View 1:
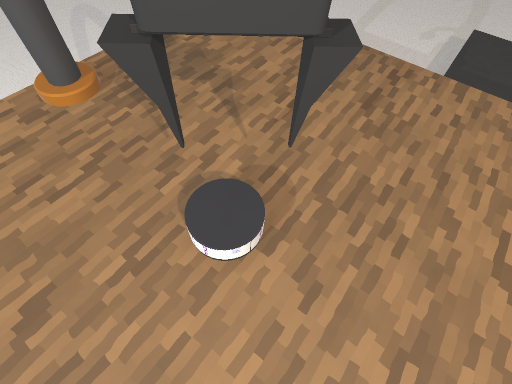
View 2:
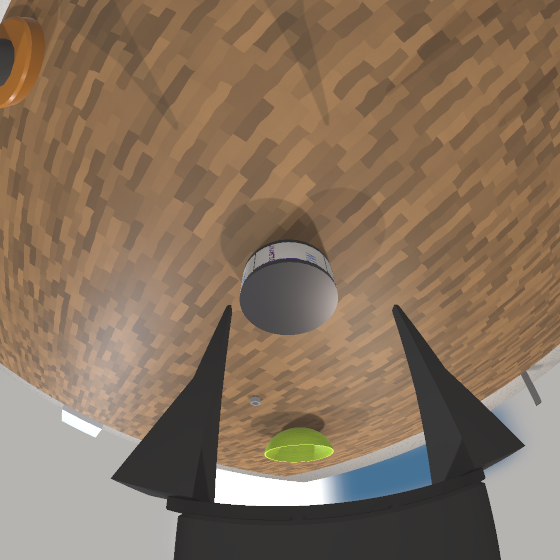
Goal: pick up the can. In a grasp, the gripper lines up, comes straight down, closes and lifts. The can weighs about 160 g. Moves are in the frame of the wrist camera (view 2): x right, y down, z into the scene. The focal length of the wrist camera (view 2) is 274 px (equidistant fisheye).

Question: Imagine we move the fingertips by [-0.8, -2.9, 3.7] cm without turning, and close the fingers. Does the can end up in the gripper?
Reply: No

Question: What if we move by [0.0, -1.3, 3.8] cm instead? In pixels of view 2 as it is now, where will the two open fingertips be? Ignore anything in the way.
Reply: [240, 285] and [374, 286]

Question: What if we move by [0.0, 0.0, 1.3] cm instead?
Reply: [234, 306] and [385, 305]

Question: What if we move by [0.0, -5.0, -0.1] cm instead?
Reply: [231, 226] and [392, 229]

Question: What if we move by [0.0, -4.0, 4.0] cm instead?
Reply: [240, 250] and [373, 252]

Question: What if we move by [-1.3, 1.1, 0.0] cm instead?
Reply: [211, 325] and [374, 324]

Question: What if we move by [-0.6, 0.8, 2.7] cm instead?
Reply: [230, 315] and [371, 315]

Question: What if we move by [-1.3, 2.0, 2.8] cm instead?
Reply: [221, 331] and [360, 331]

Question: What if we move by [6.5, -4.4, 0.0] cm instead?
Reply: [337, 236] and [468, 244]
